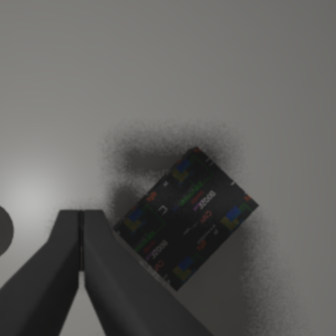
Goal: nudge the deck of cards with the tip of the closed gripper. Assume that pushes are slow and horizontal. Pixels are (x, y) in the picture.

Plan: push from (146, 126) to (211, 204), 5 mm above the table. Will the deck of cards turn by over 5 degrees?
Yes
